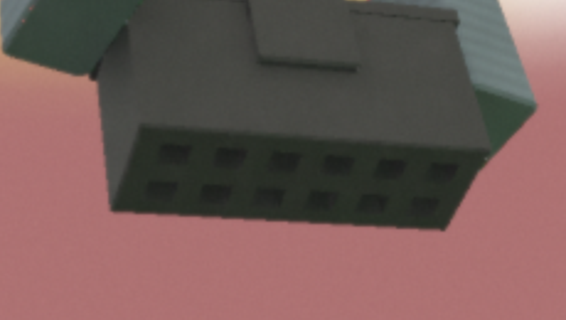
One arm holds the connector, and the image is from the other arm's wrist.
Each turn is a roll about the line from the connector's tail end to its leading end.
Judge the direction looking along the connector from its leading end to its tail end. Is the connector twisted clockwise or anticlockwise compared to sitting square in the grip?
Anticlockwise

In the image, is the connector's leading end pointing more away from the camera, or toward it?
Toward

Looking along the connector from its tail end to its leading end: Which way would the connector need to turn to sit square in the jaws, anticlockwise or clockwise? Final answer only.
Anticlockwise
